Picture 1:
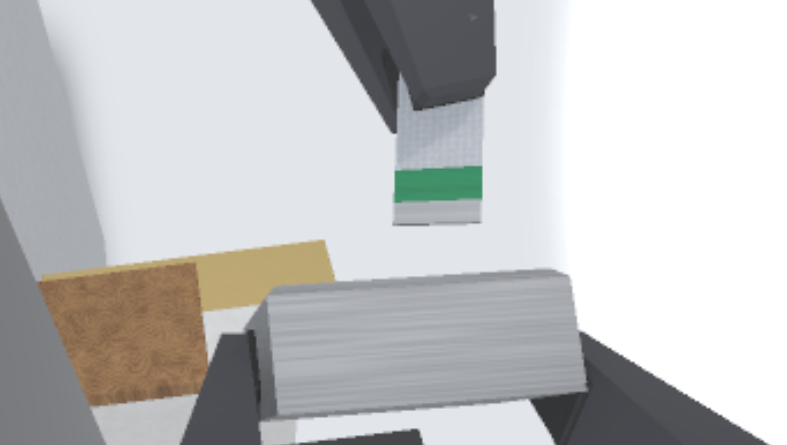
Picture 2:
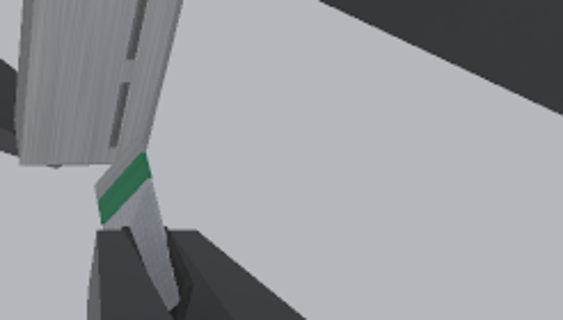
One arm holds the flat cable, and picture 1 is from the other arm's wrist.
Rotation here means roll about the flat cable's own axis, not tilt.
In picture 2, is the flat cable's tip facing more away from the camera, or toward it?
away
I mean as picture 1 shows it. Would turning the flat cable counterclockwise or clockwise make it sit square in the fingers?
clockwise
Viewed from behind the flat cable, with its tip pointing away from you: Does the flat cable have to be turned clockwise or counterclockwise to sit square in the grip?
counterclockwise
